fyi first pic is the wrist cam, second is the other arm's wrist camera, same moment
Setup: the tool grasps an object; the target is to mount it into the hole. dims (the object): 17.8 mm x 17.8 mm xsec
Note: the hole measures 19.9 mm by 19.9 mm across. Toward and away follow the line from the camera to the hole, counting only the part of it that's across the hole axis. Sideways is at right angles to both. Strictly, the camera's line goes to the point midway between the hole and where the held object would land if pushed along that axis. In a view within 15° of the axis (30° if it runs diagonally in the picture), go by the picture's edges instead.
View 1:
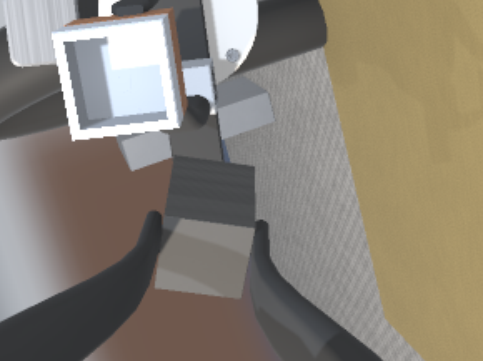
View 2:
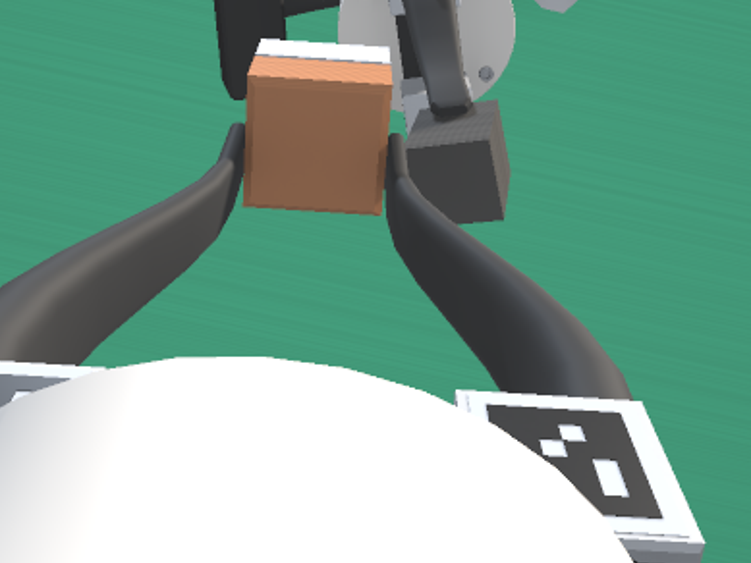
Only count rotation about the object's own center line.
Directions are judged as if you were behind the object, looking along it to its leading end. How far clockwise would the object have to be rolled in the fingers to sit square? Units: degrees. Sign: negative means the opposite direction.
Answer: -4.2
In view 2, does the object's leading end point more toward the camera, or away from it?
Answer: Toward
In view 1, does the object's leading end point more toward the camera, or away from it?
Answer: Away
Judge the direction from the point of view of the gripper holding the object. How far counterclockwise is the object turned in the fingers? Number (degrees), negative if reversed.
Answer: -4.2
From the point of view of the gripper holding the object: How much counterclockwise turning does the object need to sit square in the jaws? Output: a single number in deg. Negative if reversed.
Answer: 4.2
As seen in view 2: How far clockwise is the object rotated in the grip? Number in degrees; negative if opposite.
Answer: -4.2
